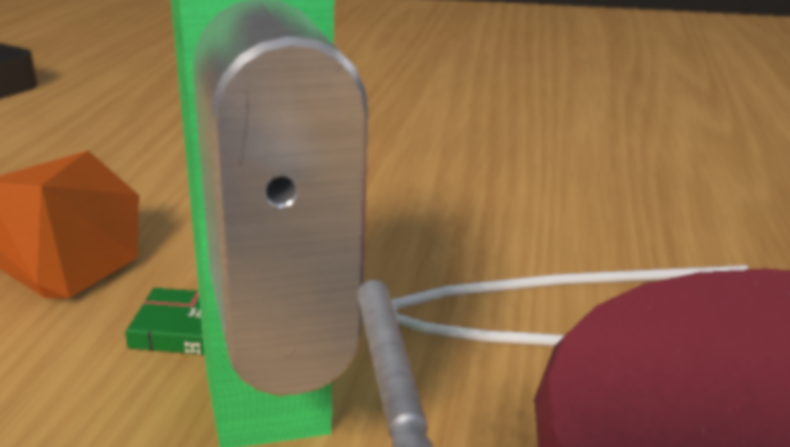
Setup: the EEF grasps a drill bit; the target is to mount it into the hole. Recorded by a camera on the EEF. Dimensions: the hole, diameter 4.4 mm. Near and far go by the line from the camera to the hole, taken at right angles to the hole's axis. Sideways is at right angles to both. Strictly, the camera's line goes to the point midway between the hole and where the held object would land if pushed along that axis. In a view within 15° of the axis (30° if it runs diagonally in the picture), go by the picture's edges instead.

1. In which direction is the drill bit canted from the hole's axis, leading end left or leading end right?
Right
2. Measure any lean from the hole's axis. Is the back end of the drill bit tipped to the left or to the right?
left
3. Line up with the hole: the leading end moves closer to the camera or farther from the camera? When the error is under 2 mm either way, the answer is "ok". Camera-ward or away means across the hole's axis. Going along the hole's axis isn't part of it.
Closer
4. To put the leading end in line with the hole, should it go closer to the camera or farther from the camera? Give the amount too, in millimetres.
Closer, 8.2 mm
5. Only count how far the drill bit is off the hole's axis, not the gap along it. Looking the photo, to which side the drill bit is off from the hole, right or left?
Right
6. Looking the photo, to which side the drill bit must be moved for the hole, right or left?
Left
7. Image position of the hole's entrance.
(281, 191)
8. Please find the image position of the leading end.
(373, 292)
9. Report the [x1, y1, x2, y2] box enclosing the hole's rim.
[266, 176, 296, 205]
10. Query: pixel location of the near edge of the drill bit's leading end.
(367, 280)
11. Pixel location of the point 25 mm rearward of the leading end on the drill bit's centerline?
(404, 413)
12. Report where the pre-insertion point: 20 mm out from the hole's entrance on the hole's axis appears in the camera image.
(309, 253)
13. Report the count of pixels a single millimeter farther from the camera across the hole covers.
6.4
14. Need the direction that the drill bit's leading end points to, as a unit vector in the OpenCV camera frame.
[-0.08, -0.54, 0.84]
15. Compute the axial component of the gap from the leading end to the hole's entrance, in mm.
21.9 mm
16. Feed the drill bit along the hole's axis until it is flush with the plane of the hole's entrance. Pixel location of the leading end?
(333, 220)
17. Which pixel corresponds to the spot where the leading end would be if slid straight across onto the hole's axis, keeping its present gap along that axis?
(312, 260)
